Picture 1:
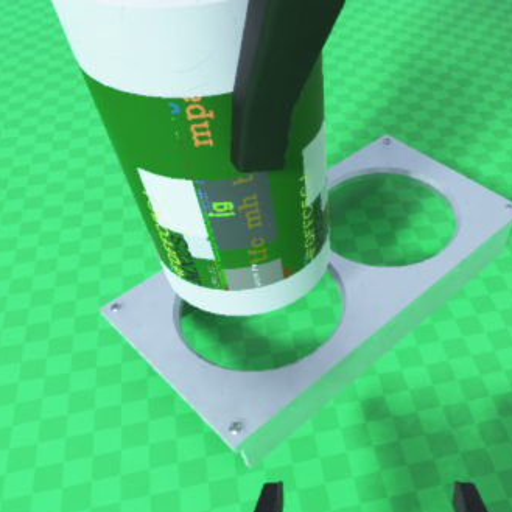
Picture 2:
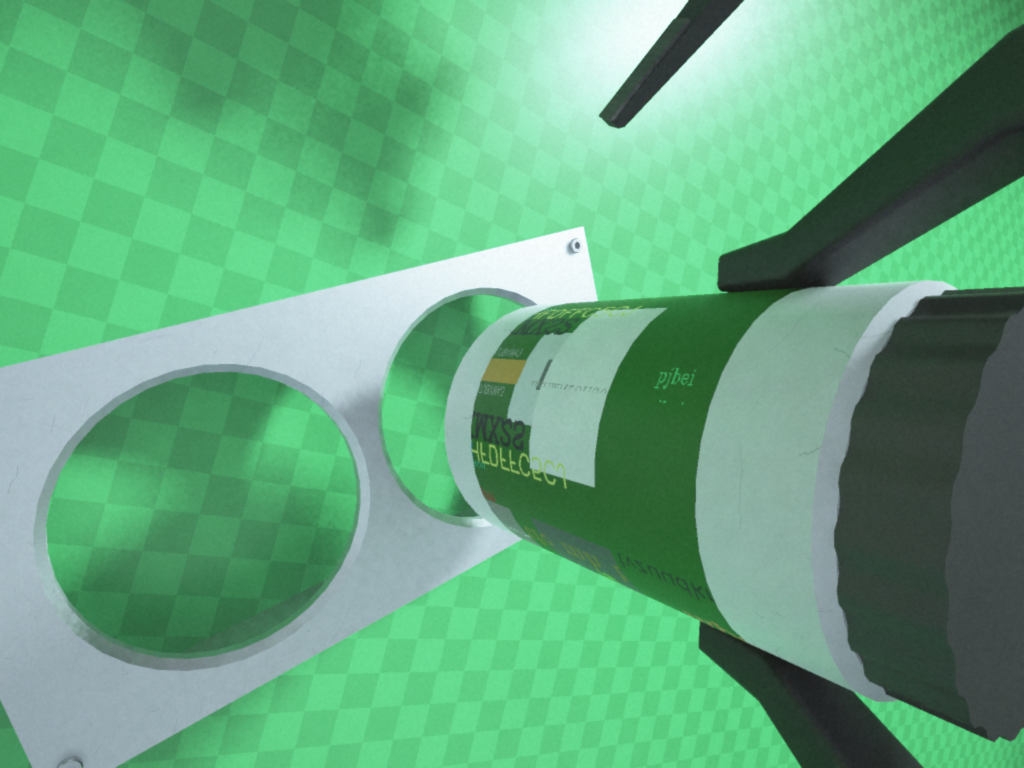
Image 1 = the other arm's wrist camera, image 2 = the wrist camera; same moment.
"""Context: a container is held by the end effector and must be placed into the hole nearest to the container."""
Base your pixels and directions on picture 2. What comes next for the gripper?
It's lined up and straight, so slide it straight in.

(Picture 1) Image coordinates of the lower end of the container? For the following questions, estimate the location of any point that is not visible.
(249, 256)

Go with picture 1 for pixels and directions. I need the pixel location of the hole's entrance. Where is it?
(260, 300)

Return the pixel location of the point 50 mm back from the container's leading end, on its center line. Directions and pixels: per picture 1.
(222, 136)

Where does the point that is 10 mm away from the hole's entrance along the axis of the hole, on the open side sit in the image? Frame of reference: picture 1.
(256, 284)

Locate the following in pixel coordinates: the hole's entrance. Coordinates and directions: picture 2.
(491, 408)

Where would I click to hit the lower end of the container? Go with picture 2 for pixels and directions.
(541, 419)

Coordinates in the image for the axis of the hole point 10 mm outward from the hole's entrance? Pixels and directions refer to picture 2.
(509, 411)

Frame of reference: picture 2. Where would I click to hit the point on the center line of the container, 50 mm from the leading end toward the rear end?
(683, 445)

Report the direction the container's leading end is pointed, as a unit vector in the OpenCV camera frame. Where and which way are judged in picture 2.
[-0.57, -0.06, 0.82]

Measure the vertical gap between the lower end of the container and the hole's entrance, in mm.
25 mm

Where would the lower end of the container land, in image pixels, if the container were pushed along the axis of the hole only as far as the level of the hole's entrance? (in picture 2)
(492, 410)

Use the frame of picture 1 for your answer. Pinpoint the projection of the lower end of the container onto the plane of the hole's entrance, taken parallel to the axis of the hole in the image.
(258, 299)
